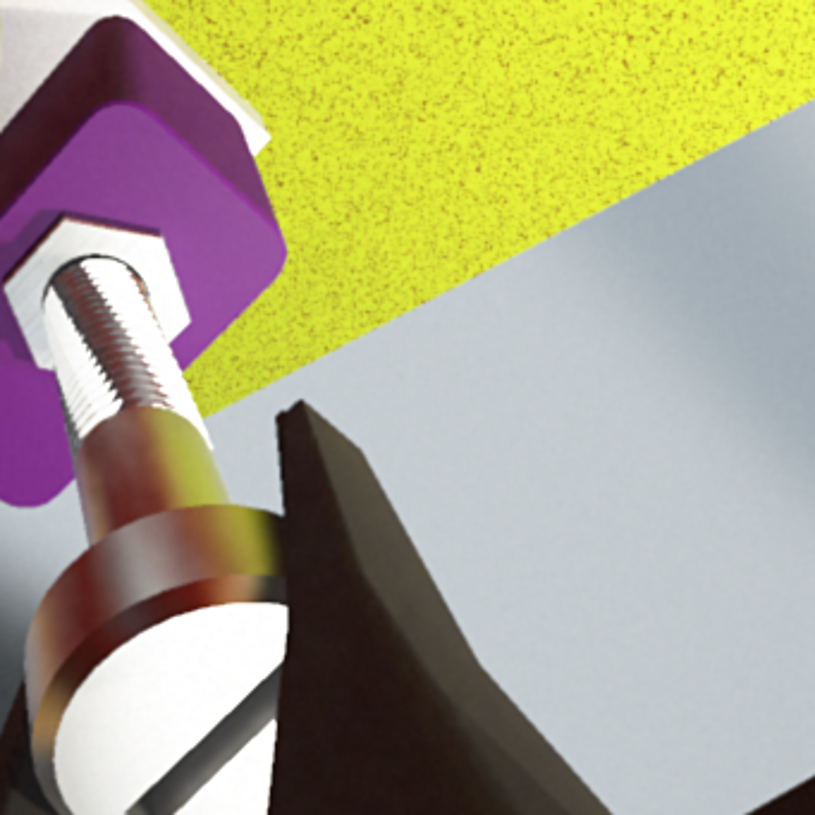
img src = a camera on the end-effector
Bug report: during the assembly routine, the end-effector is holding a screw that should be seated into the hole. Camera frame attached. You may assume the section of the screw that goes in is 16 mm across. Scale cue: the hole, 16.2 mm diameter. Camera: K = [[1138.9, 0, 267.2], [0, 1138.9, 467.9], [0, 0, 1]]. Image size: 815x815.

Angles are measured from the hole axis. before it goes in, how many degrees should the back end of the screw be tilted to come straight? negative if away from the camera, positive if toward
-2°

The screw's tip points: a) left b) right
a

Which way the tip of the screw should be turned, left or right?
It should be turned to the right.

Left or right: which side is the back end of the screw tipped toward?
Right
